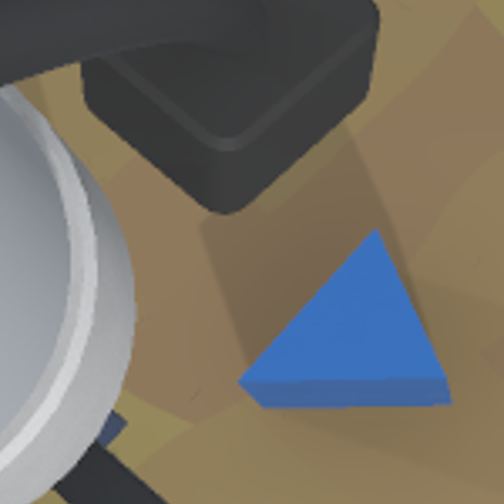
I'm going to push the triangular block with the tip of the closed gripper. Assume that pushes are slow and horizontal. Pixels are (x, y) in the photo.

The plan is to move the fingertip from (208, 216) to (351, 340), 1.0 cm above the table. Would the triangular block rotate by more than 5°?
No.
